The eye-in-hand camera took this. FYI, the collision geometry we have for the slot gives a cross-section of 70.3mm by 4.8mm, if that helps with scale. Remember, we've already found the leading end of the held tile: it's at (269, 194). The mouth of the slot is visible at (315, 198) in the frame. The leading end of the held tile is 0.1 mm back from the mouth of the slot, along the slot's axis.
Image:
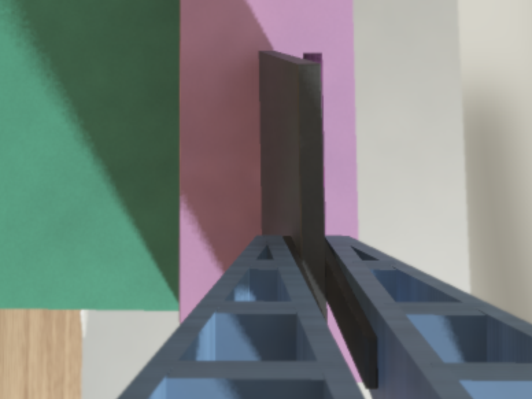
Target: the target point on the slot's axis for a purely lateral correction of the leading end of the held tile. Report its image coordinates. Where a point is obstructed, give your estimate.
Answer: (315, 198)

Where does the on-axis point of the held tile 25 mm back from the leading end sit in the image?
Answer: (286, 225)

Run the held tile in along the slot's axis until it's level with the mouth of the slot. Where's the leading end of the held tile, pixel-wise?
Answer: (269, 194)

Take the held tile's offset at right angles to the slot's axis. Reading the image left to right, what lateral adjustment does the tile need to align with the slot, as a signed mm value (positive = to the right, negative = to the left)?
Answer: +11.2 mm

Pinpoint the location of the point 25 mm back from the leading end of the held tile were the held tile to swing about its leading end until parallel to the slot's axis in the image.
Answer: (286, 225)

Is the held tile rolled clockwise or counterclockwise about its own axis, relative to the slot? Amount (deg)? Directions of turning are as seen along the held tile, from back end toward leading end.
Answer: 0.4° counterclockwise

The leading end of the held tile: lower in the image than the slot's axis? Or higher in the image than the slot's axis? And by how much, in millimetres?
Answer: 0.8 mm higher

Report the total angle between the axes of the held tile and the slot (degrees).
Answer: 0.0

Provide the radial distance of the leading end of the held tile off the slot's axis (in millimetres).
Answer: 11.2
